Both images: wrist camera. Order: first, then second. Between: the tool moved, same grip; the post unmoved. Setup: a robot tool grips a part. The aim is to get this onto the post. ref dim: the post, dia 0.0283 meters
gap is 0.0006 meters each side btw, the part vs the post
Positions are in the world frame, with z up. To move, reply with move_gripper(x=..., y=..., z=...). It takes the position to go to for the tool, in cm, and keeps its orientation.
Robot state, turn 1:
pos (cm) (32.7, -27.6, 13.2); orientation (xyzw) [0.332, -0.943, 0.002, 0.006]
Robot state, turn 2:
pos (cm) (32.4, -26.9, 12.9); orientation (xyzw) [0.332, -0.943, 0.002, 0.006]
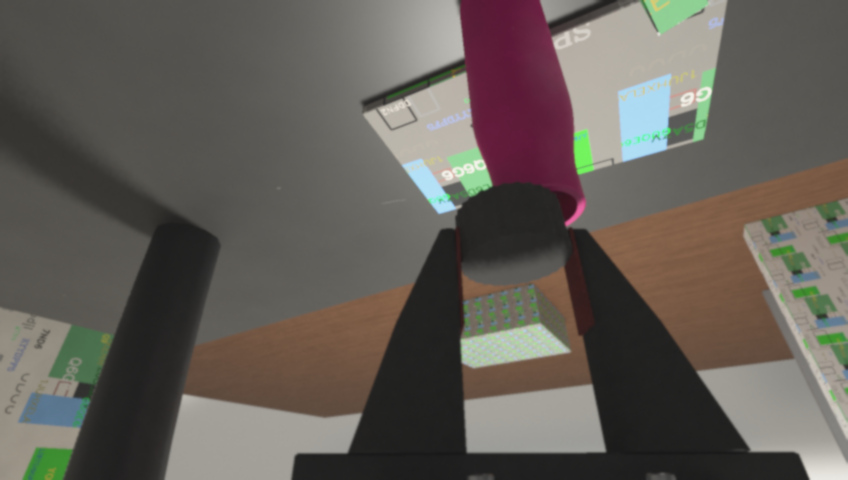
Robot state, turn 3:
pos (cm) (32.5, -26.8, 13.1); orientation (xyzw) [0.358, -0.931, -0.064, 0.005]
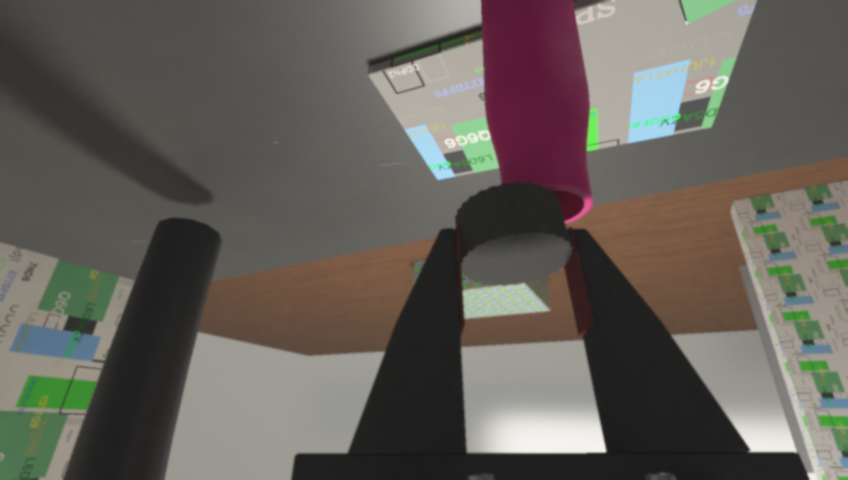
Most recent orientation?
[0.358, -0.931, -0.064, 0.005]

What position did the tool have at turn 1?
(32.7, -27.6, 13.2)
